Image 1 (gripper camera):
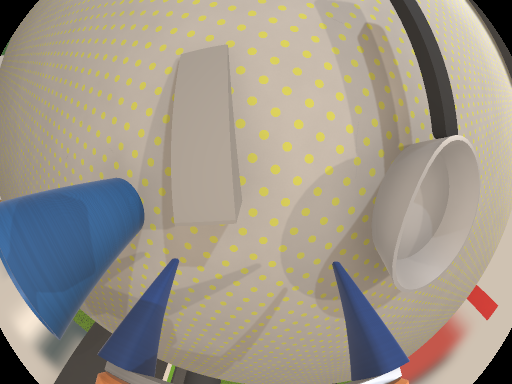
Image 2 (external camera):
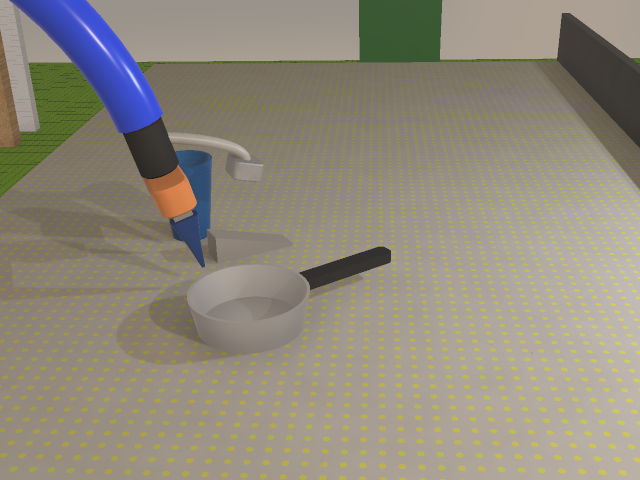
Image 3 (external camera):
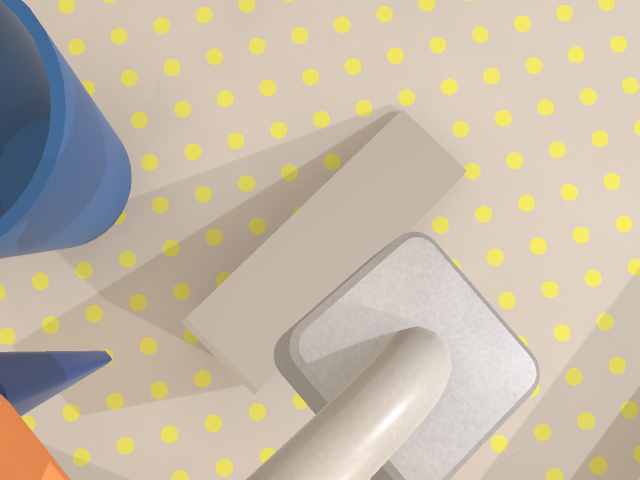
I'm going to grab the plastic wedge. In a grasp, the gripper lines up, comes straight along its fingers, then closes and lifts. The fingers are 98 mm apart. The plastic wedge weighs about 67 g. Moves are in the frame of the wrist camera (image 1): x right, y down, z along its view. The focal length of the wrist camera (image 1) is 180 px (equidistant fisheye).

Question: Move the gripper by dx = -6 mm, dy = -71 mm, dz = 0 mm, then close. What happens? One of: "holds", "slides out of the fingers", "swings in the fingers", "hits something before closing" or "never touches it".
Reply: holds
